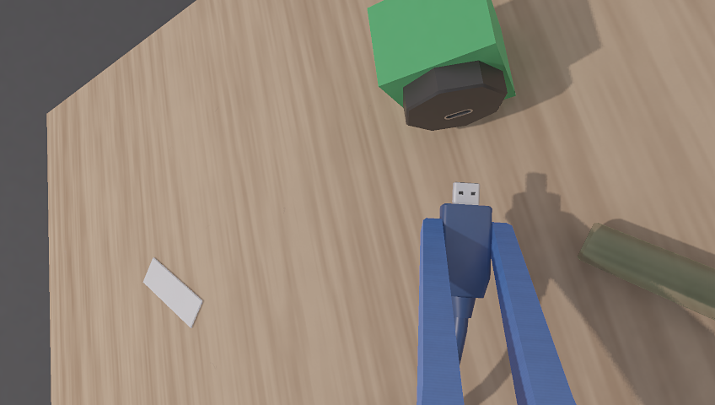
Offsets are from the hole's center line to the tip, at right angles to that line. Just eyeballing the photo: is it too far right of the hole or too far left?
It's too far left.
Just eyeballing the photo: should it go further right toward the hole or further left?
It should go further right.
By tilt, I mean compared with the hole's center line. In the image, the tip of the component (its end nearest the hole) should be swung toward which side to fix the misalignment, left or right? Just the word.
left
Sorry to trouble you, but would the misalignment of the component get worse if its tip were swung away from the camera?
No
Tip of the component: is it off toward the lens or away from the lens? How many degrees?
Toward the lens, 3°
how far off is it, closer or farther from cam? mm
closer, 8 mm
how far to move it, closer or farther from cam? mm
farther, 8 mm
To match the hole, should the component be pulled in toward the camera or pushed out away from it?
Pushed out
